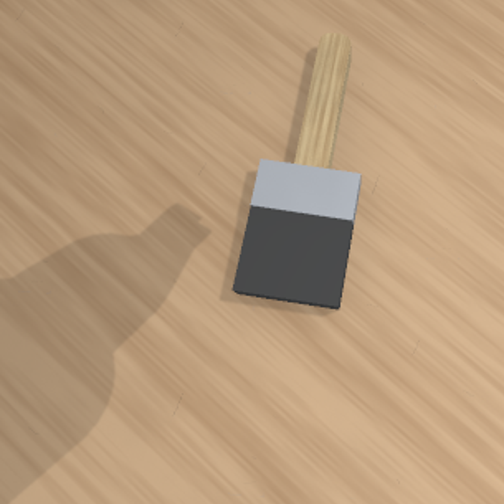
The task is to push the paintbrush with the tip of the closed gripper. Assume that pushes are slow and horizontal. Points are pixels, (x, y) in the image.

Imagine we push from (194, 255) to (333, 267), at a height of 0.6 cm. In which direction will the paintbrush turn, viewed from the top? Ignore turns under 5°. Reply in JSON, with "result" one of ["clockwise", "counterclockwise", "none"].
{"result": "counterclockwise"}
